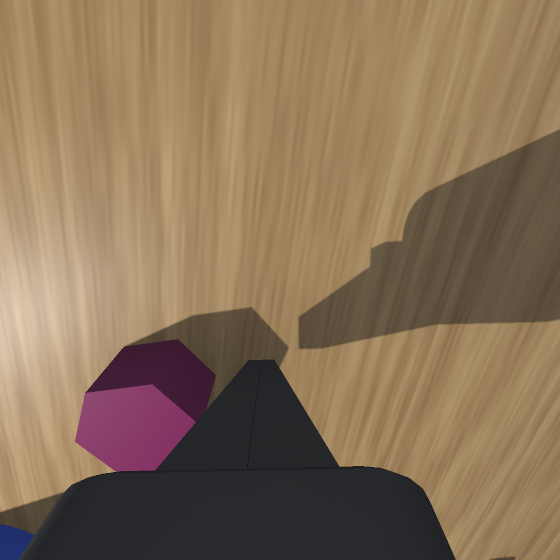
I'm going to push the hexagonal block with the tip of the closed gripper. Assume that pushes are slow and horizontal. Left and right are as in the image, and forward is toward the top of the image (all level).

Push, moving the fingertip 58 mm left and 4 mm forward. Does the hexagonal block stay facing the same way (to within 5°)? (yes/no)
no

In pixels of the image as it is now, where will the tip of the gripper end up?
(128, 368)

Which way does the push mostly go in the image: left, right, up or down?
left

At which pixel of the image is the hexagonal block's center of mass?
(152, 405)

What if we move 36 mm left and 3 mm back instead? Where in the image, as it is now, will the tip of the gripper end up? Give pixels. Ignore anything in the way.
(180, 381)

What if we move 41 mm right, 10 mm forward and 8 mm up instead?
(362, 367)

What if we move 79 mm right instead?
(443, 375)
